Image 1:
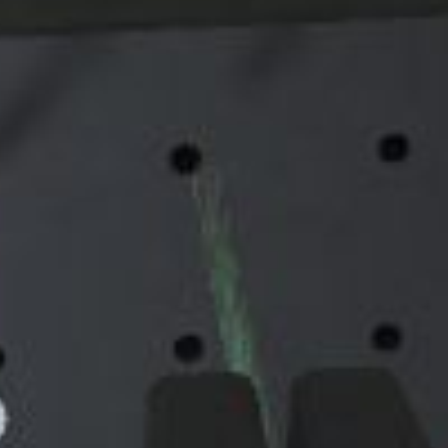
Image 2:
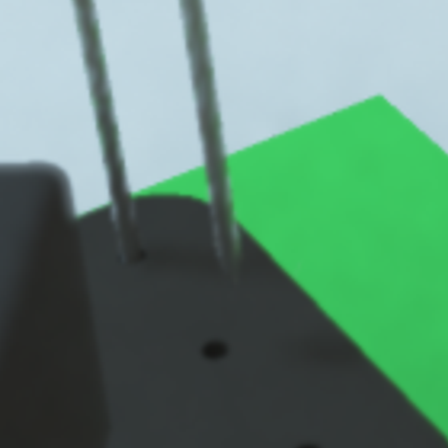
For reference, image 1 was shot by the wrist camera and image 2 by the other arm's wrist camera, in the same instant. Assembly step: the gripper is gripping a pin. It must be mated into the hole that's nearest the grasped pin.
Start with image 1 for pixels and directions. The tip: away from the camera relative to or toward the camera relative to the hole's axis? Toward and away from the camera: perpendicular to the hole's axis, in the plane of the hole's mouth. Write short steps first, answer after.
Image 1: tip at [202, 164], hole at [185, 159]
Image 2: tip at [233, 284], hole at [215, 350]
Let g be the gap along the axis, d the offset away from image 1's camera, and s the offset to the right in image 1
s ≈ 1.2 mm
In image 1 it looks 0.6 mm out along the axis: 0.38 g + 0.93 d - 0.01 s = 0.6
In image 2 it looks 5.2 mm out along the axis: 0.75 g - 0.35 d - 0.56 s = 5.2
Solving: g = 6.8 mm, d = -2.1 mm
Answer: toward
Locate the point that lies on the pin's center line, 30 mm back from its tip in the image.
[239, 347]
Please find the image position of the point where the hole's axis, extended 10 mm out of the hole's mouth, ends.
[195, 211]
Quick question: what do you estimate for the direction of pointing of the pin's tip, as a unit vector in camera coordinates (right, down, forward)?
[-0.04, -0.55, 0.83]
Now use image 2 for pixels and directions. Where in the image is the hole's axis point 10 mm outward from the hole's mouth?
[200, 261]
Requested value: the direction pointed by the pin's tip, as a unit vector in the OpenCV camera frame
[0.01, 0.74, 0.68]
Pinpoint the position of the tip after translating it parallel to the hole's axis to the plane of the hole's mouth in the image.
[242, 344]
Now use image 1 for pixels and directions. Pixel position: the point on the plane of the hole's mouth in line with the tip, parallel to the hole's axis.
[195, 130]
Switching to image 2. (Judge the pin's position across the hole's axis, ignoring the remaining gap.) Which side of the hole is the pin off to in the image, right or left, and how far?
Right, 2.5 mm
